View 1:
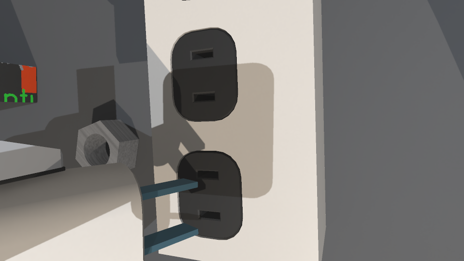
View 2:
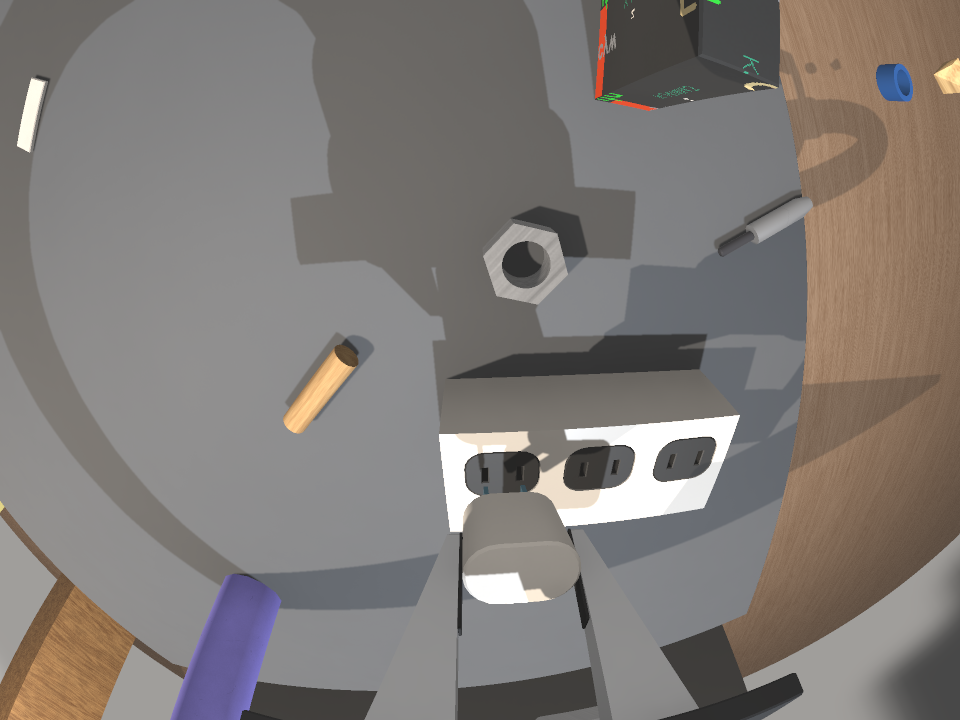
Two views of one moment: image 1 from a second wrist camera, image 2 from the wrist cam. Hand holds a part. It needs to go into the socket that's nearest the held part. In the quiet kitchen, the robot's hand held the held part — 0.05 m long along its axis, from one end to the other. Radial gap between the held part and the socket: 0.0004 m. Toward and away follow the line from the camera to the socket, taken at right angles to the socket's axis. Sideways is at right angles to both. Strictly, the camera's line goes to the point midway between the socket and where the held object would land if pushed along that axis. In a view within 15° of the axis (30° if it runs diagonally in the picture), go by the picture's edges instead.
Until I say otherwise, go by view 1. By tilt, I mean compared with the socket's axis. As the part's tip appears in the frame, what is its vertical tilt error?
Tip tilted down

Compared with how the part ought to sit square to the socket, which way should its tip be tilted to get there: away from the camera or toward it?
Away from the camera

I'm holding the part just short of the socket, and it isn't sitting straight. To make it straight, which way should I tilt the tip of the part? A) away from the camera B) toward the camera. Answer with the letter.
A
